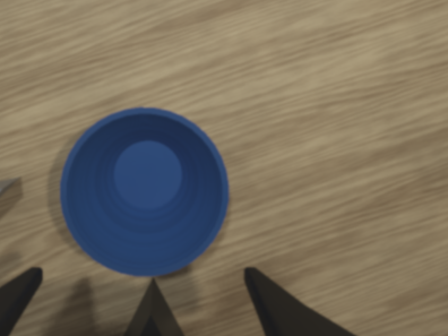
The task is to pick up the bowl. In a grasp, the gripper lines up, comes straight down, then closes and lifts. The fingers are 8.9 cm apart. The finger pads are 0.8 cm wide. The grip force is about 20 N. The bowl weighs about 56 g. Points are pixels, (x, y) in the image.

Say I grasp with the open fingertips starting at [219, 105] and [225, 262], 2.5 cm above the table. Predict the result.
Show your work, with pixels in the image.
Way in: clear.
The fingers overlap it by 1.4 cm from their tips.
They meet a corner or a slope.
That's too steep for friction to hold.
Answer: It slips out as the fingers close.
